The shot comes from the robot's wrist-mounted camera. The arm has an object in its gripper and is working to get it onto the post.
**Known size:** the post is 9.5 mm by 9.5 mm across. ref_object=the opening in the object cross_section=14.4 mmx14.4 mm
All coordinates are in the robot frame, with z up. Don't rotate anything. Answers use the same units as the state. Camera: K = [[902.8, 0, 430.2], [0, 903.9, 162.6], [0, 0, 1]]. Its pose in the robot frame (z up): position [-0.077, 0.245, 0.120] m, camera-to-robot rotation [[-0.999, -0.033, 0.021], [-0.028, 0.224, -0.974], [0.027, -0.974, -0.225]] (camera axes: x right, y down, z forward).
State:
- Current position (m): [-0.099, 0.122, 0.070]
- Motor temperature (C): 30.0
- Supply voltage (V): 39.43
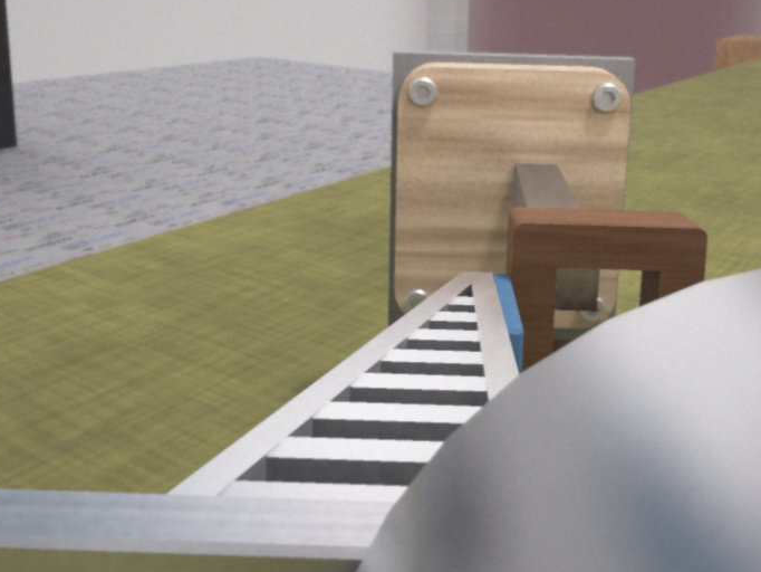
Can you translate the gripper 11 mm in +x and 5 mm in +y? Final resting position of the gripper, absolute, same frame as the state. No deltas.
[-0.088, 0.127, 0.070]
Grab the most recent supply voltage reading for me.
39.43 V
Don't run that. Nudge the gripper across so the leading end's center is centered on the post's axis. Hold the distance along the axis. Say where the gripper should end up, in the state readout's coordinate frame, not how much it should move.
[-0.096, 0.122, 0.070]
